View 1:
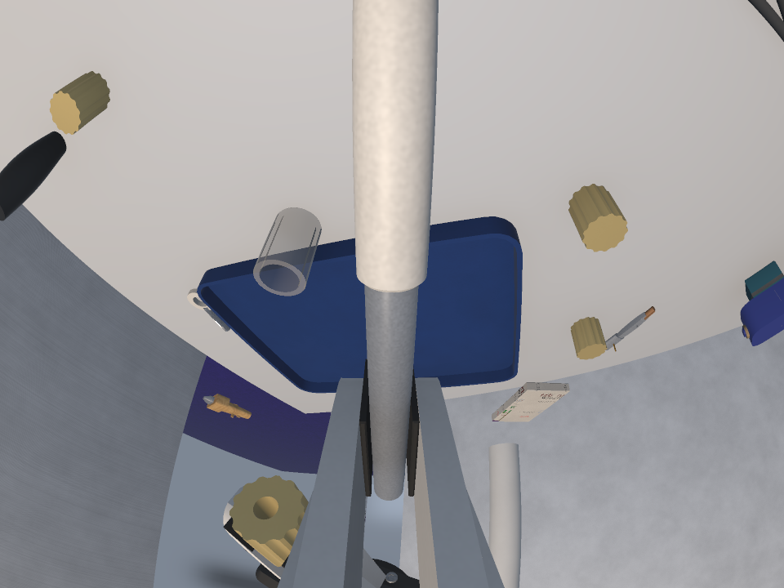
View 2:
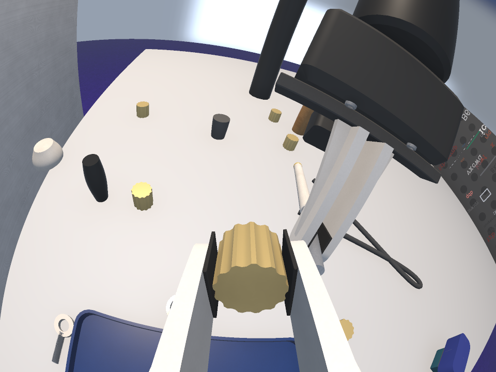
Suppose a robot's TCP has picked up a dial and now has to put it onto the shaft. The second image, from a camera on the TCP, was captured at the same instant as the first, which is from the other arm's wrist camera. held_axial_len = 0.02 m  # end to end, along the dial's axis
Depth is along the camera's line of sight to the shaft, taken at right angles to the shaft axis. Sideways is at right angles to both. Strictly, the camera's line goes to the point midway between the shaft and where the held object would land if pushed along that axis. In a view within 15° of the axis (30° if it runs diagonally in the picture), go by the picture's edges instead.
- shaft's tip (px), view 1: (388, 488)
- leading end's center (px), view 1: (265, 507)
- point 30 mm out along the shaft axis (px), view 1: (388, 530)
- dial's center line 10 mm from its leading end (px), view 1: (280, 524)
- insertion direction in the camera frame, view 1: [0.01, -0.86, -0.52]
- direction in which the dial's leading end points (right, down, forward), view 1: [-0.14, -0.88, -0.46]
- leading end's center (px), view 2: (249, 247)
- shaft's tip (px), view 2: (316, 271)
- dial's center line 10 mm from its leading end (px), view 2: (250, 267)
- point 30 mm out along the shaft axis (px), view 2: (323, 334)
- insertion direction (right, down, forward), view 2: [0.16, -0.36, 0.92]
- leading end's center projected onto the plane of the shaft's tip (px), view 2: (252, 234)
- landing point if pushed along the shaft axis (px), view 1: (256, 494)

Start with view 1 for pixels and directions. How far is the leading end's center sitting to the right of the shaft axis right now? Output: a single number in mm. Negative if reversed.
-29.7

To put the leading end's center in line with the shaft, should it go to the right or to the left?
right

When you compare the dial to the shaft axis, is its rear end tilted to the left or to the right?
right

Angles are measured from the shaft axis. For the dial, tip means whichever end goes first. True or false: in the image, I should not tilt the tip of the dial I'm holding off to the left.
True

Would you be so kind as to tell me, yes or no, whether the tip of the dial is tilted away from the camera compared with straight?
Yes
